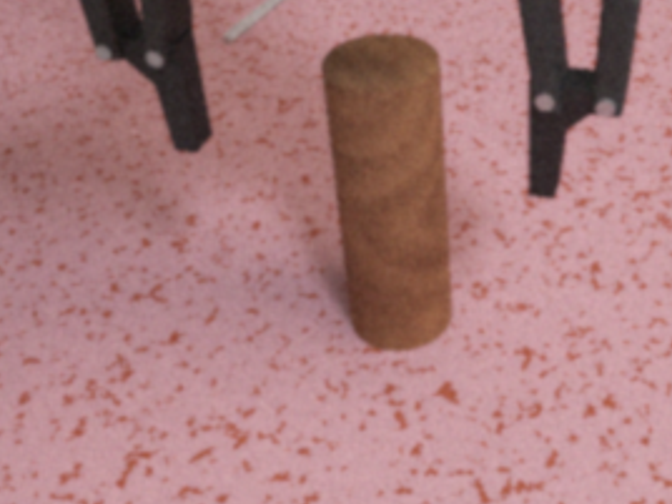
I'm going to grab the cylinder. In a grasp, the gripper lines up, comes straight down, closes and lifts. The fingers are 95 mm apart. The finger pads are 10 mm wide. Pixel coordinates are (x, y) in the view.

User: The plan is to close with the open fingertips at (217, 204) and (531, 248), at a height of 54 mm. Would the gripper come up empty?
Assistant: Yes.
